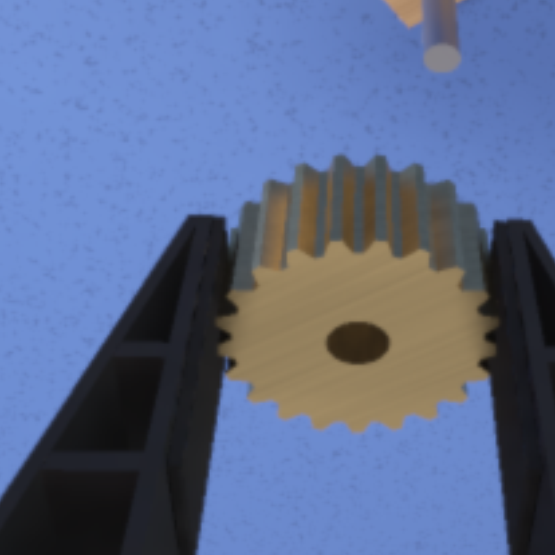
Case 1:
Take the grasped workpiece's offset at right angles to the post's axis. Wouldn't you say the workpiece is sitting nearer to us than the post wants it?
No

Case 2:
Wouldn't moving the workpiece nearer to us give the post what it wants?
Yes

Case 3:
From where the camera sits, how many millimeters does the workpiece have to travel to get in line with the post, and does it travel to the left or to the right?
12.3 mm, to the right

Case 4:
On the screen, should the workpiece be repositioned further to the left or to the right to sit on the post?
It should be repositioned further to the right.

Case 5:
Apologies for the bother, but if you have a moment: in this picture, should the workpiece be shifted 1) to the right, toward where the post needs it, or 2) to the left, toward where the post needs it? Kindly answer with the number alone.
1

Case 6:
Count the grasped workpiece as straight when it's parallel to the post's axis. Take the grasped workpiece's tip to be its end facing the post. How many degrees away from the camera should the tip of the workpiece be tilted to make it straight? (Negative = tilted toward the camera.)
-4°
